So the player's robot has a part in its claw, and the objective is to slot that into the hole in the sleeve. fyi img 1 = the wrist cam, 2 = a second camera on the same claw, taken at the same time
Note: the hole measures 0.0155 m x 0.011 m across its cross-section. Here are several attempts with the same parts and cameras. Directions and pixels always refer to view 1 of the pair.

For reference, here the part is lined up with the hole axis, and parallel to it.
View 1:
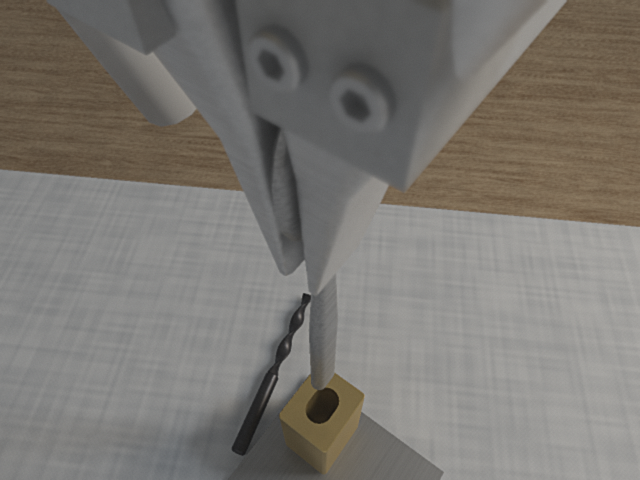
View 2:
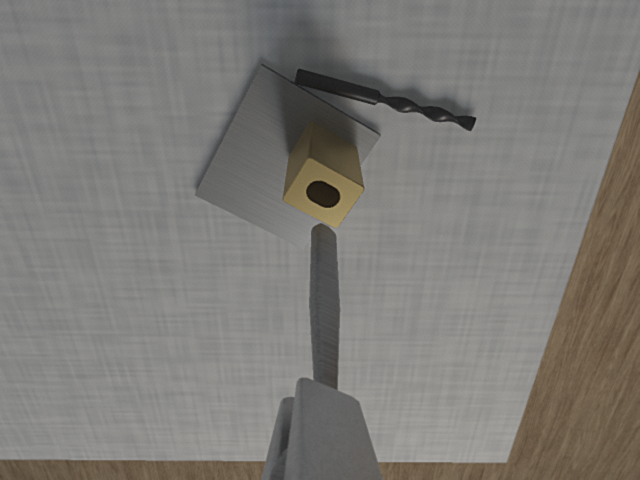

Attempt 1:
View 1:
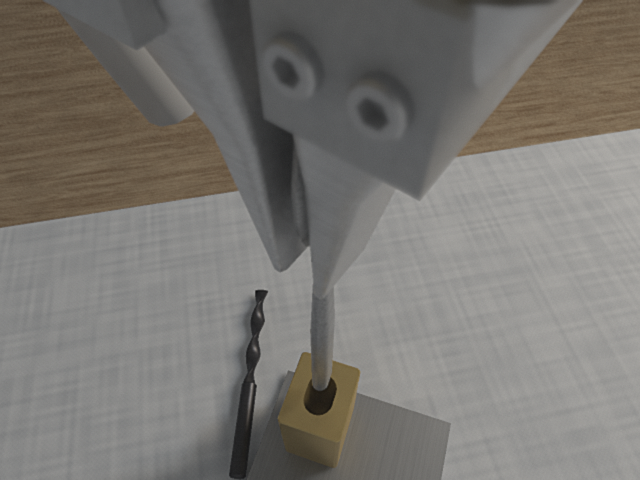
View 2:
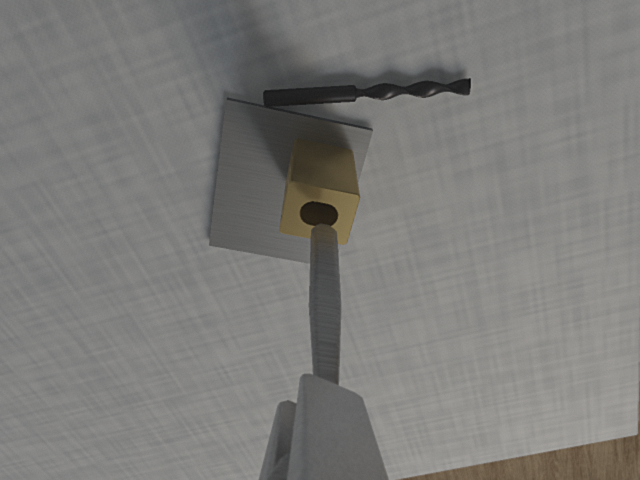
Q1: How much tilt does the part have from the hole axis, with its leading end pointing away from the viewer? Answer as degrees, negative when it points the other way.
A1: 0
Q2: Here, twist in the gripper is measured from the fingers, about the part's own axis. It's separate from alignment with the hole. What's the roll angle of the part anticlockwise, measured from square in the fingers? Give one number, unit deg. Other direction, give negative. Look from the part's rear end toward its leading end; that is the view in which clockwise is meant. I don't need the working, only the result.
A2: +18
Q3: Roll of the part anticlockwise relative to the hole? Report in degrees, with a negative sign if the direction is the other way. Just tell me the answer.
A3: 0
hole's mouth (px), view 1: (320, 394)

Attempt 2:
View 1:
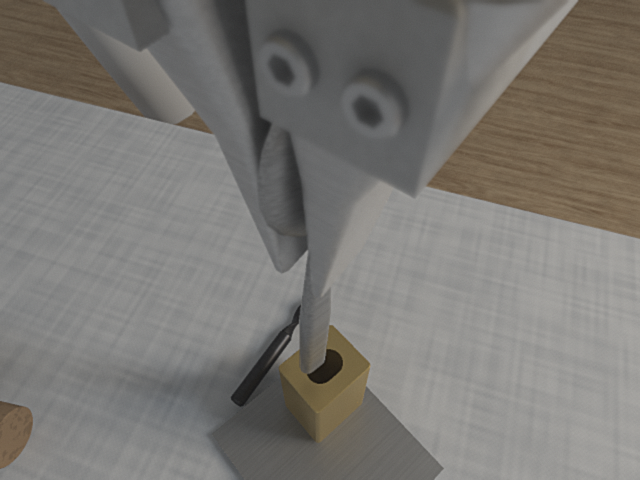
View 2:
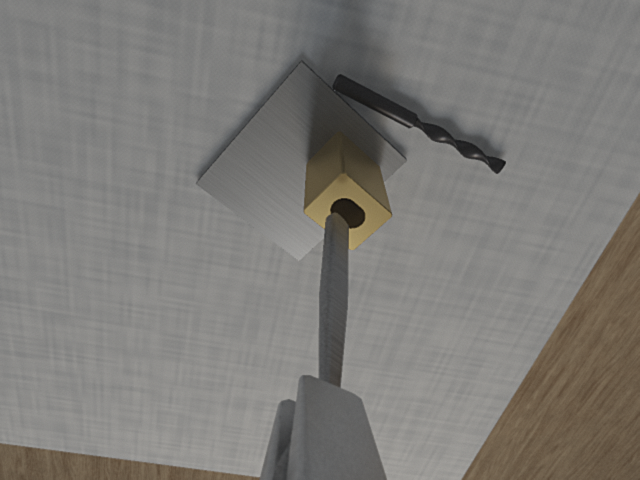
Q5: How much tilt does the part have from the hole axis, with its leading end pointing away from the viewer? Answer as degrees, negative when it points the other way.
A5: +3
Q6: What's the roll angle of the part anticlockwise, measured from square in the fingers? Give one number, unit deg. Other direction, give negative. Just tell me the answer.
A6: -14
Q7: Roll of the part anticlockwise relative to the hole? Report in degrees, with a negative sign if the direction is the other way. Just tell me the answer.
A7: -2
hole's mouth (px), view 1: (324, 366)
